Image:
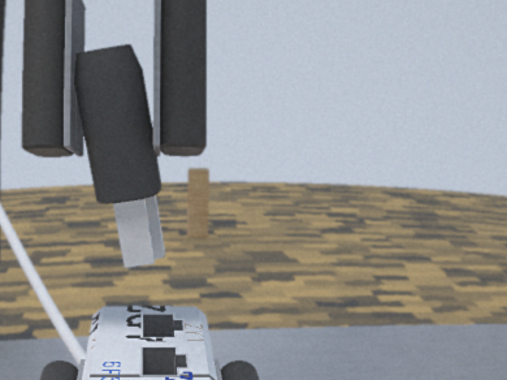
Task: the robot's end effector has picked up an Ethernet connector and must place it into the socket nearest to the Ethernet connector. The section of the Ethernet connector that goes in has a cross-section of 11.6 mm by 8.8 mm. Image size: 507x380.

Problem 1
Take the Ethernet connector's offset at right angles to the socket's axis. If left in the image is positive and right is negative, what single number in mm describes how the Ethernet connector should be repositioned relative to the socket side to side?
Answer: -4.1 mm
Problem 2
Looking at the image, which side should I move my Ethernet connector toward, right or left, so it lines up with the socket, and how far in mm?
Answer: Right, 4.1 mm
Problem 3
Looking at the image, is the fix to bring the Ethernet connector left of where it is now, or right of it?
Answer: The fix is to bring it right.
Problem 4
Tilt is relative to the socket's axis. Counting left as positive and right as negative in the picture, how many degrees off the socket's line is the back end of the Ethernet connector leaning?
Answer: 9°
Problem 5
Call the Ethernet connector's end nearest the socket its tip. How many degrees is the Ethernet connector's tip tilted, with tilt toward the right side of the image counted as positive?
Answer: 9°
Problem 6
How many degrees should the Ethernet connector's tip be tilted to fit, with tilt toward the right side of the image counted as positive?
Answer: -9°
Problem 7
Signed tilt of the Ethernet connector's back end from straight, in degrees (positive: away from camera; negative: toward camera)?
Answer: +2°
